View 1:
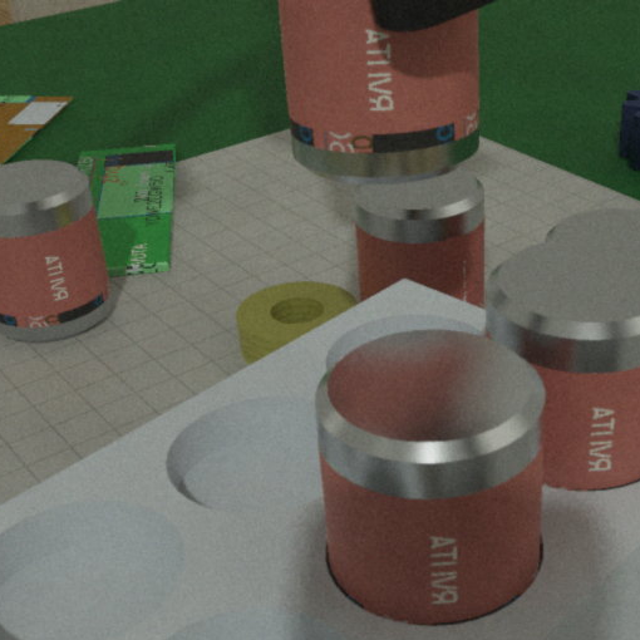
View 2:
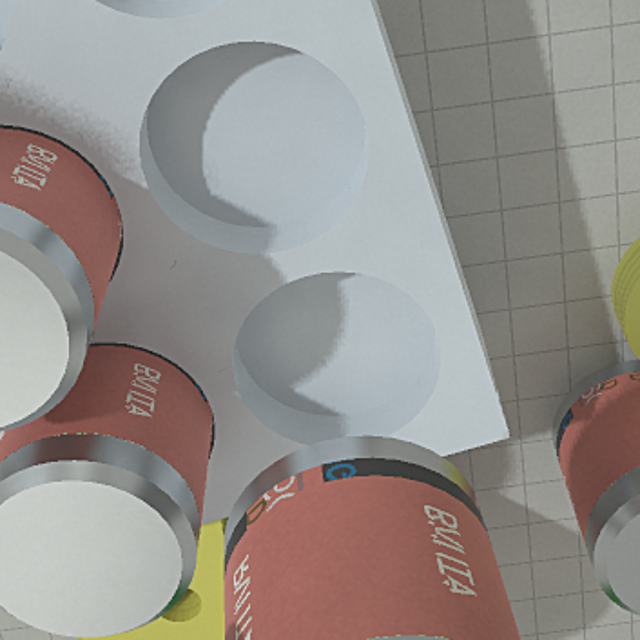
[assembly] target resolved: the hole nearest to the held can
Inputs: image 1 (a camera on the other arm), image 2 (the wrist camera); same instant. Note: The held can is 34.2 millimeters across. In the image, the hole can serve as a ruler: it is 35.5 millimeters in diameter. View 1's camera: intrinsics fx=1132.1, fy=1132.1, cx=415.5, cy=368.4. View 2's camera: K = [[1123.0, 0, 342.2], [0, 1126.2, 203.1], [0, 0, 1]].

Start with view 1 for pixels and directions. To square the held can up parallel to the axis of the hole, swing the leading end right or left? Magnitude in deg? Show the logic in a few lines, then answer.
Leading end at (386, 157)
20 mm back along its center line: (380, 47)
If it were straight, that would be at (381, 49)
The difference has a component of 0.8 px left
At about 5.71 px/mm, that's 0.8 / 5.71 = 0.1 mm
Its back end leans asin(0.1 / 20) = 0° that way
=> 0 degrees
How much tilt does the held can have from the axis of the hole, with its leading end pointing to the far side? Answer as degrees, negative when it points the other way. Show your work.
If it were straight, the held can would be seen about 68° from end-on
It's seen about 72° from end-on
Its back end leans 72 - 68 = 4° to the far side, so its leading end points to the near side
=> -4
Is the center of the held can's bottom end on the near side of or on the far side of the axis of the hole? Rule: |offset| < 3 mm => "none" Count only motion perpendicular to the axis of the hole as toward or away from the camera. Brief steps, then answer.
View 1: leading end at (386, 157), hole at (411, 357)
View 2: leading end at (352, 528), hole at (337, 363)
Let g be the gap along the axis, d the offset away from view 1's camera, and s the offset to the right in view 1
s ≈ -3.2 mm
In view 1 it looks 37.0 mm out along the axis: 0.85 g + 0.53 d = 37.0
In view 2 it looks 0.9 mm across the axis (right is positive): 0.85 d - 0.52 s = 0.9
Solving: g = 44.1 mm, d = -0.9 mm
=> none
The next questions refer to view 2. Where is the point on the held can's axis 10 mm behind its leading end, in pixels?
(361, 585)
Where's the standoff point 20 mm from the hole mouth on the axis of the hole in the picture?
(340, 436)
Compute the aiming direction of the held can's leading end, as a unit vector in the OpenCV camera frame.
[-0.11, -0.46, 0.88]
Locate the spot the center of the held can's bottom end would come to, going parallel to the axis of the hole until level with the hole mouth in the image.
(341, 347)
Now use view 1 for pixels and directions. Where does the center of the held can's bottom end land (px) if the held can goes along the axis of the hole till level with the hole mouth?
(396, 360)
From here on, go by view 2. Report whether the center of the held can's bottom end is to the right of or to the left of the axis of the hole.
right
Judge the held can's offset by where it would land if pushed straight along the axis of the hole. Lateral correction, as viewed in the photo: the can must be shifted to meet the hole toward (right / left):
Left
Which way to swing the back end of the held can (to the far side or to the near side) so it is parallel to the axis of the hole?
near side
